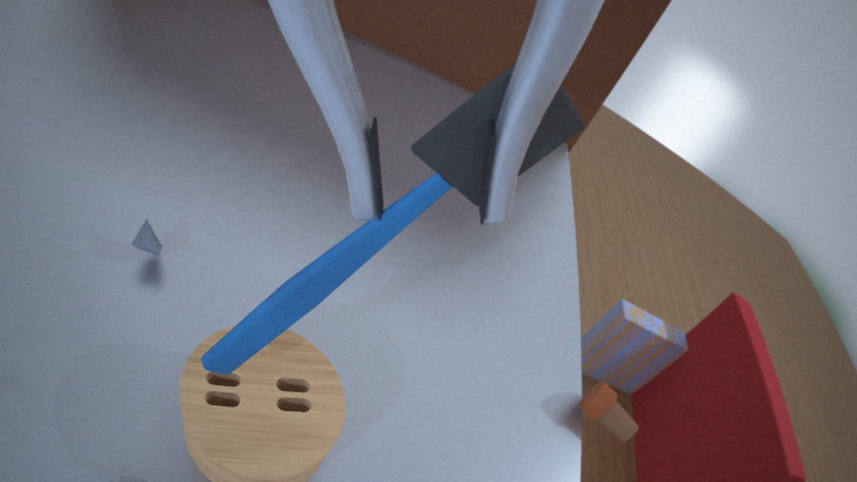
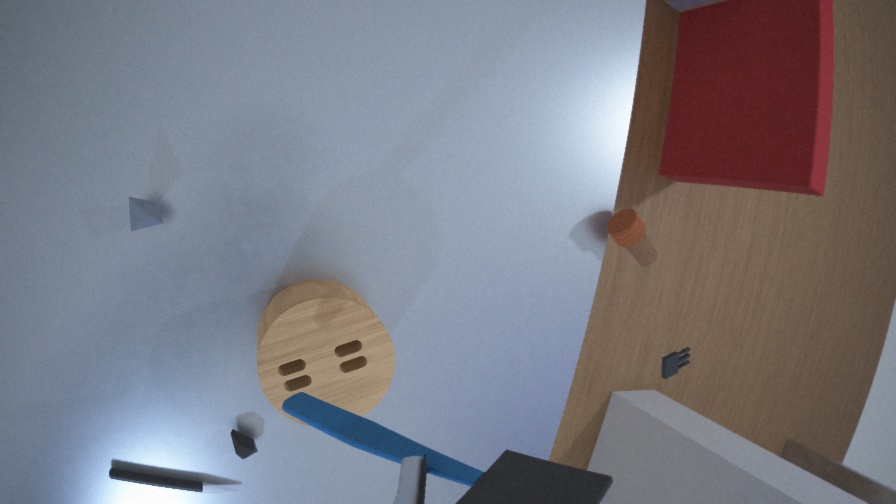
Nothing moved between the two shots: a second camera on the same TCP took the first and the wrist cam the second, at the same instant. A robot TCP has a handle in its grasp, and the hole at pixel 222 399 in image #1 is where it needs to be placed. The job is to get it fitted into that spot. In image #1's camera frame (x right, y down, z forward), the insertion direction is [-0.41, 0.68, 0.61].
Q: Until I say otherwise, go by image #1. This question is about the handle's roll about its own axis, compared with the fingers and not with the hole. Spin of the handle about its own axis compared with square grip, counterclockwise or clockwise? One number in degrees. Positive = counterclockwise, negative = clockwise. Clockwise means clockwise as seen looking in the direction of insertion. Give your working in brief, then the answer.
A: Across its leading end, its midline runs from [203, 365] to [221, 371]
Square in the fingers, that would run from [203, 361] to [221, 374]
So it's rolled about 22° counterclockwise
So: +22
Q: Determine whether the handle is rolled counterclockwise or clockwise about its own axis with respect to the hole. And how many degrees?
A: counterclockwise, 3 deg
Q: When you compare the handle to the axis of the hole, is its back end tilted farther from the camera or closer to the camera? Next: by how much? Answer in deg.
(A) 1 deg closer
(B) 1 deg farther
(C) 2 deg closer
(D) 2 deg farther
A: D
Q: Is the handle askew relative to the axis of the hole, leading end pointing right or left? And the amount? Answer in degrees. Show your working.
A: Leading end at [212, 368]
50 mm back along its center line: [282, 309]
If it were straight, that would be at [217, 295]
The difference has a component of 66.9 px right
At about 2.96 px/mm, that's 66.9 / 2.96 = 22.6 mm
Its back end leans asin(22.6 / 50) = 27° that way, so its leading end points left
So: left, 27 deg
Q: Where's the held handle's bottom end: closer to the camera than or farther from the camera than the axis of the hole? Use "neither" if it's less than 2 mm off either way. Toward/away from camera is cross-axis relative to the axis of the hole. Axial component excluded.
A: farther
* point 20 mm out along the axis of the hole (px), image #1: [224, 379]
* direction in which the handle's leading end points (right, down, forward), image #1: [-0.76, 0.56, 0.33]
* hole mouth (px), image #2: [297, 383]
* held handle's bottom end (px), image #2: [290, 400]
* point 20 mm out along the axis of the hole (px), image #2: [301, 399]
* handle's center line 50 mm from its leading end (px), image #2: [347, 426]
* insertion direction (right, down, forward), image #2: [-0.38, -0.17, 0.91]
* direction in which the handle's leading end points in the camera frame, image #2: [-0.74, 0.01, 0.67]
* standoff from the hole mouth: 23.0 mm
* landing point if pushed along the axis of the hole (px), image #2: [287, 381]
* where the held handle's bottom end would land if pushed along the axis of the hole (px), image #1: [211, 391]
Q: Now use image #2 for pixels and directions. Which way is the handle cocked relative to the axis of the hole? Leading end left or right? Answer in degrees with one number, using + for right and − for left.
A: -26
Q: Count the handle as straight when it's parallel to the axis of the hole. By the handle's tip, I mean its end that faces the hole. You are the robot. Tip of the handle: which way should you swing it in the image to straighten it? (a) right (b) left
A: a
